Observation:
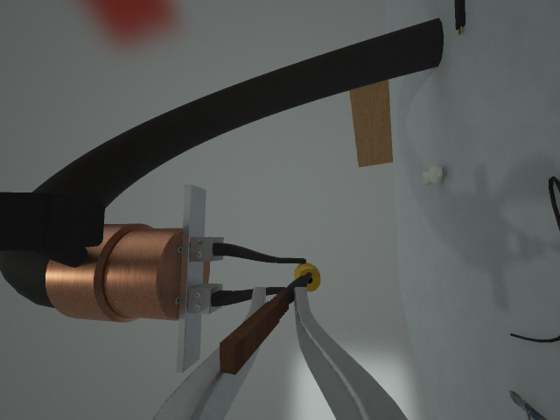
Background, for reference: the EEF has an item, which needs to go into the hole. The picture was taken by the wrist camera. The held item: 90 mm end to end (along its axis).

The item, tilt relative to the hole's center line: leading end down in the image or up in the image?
Up
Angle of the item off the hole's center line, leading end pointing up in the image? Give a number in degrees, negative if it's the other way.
7
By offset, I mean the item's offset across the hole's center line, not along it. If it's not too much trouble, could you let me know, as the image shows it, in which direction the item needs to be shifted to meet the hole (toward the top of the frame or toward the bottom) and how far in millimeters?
Toward the bottom of the frame, 3.0 mm
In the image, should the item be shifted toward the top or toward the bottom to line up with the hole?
Toward the bottom
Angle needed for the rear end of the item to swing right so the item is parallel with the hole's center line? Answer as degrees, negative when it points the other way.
18
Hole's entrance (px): (309,280)
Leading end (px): (309,275)
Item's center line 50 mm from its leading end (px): (280,304)
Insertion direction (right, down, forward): [0.03, 0.12, 0.99]
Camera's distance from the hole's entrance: 15.8 cm
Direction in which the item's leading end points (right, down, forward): [0.34, 0.00, 0.94]
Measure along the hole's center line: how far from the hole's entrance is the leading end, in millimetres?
Unclear from nearly end-on: probably 0 to 9 mm. A side view would settle it.
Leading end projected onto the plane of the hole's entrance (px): (309,274)
